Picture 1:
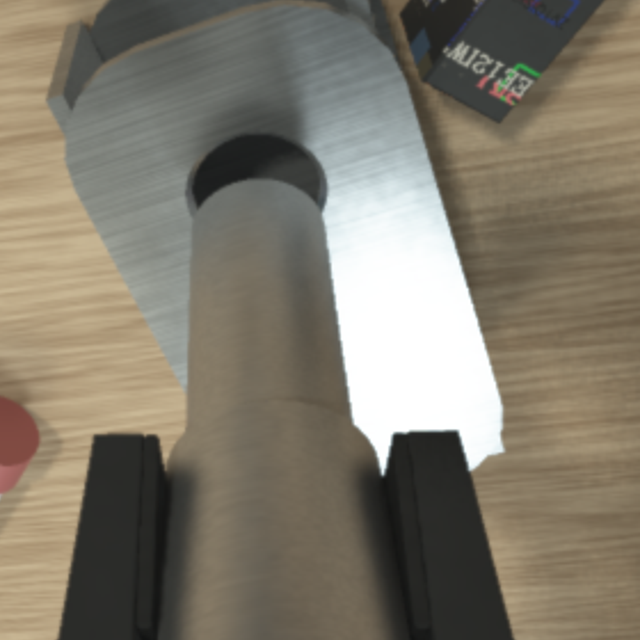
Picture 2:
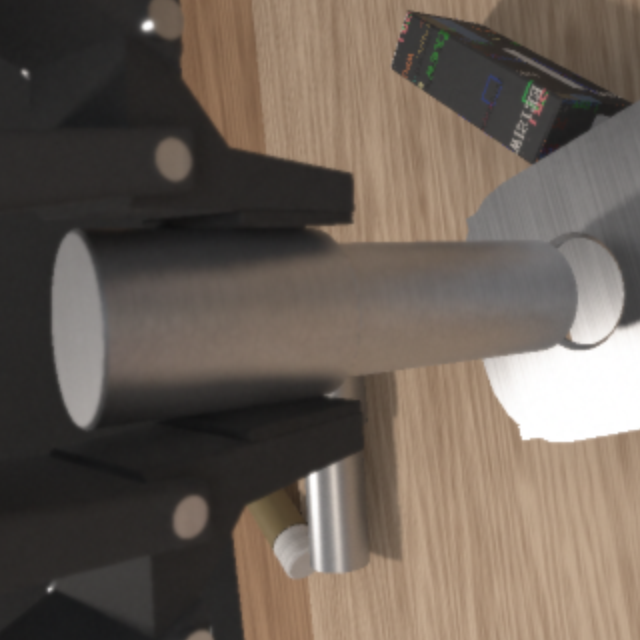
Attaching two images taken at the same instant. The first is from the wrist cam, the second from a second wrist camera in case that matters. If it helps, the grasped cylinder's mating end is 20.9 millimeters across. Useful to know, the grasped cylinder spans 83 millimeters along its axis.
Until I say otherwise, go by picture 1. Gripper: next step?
It's lined up and straight, so slide it straight in.
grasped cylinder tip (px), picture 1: (258, 235)
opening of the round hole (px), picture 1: (256, 193)
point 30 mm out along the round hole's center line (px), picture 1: (261, 310)
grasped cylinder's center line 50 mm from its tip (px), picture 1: (273, 487)
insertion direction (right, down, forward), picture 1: [0.04, -0.61, 0.79]
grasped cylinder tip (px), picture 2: (533, 295)
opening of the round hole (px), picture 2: (574, 291)
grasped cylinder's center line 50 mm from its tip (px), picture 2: (302, 312)
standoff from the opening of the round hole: 11.6 mm
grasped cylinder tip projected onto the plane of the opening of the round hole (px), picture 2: (574, 291)
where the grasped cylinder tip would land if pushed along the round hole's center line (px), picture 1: (256, 194)
